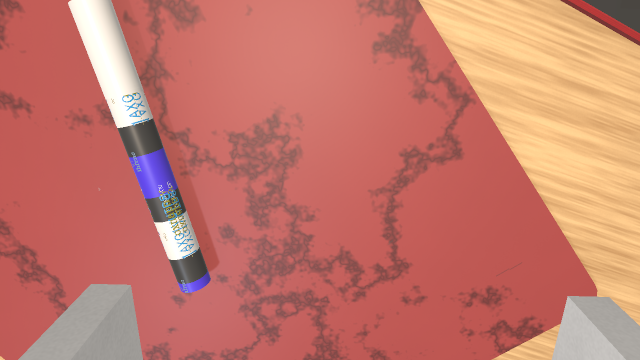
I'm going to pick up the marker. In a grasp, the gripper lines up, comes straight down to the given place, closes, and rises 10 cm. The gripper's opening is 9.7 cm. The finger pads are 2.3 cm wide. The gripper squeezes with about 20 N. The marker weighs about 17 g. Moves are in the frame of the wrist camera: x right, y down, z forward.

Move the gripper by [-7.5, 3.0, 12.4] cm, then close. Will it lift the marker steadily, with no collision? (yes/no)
no
